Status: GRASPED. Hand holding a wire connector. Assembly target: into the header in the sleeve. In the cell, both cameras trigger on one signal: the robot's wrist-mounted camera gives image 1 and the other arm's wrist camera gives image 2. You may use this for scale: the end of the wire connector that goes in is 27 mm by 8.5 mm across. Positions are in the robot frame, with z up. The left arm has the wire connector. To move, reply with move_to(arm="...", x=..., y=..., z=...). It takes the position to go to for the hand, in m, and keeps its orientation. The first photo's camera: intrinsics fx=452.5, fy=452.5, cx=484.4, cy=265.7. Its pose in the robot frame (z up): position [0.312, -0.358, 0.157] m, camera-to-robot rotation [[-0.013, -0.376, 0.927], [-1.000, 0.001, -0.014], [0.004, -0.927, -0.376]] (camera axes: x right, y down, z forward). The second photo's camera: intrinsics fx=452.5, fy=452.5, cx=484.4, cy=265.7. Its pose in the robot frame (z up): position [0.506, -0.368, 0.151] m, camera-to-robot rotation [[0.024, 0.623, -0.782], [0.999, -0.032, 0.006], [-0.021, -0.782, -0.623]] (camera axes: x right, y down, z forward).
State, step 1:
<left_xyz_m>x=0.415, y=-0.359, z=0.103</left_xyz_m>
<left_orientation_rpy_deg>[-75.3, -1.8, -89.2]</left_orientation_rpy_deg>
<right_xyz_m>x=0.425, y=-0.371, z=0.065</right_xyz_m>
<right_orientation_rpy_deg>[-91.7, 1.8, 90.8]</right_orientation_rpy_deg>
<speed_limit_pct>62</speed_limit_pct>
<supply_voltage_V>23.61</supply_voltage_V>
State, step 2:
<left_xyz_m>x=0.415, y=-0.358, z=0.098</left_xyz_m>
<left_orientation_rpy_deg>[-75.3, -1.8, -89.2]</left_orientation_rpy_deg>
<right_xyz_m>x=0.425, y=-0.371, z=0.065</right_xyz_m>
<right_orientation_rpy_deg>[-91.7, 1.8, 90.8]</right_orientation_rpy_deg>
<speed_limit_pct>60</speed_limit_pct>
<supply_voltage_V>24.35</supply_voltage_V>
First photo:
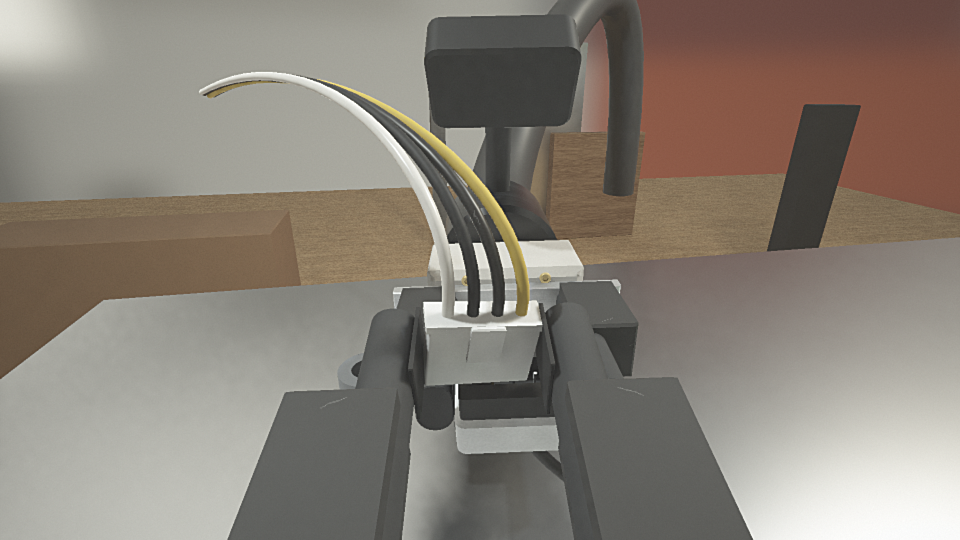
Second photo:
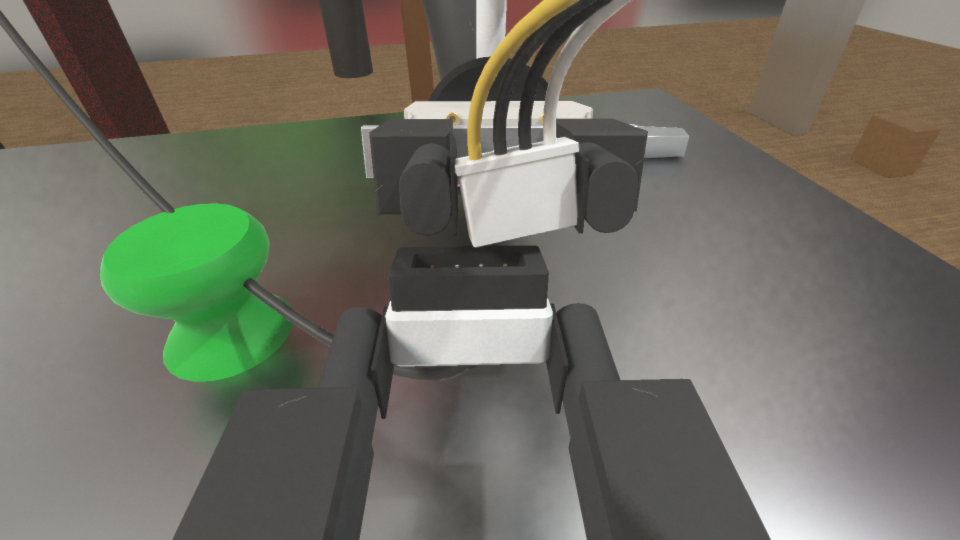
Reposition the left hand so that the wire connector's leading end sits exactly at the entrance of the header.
move_to(arm="left", x=0.421, y=-0.372, z=0.094)
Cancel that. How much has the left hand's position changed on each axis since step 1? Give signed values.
x=0.000, y=0.001, z=-0.005
